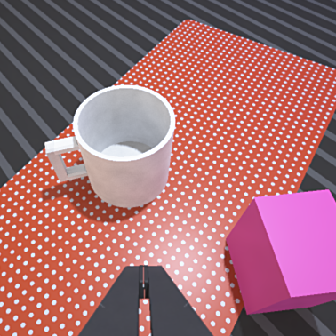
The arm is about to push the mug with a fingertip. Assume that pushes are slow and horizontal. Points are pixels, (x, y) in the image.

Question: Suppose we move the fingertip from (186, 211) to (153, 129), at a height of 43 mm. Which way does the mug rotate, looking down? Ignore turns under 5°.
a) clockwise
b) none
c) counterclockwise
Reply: c
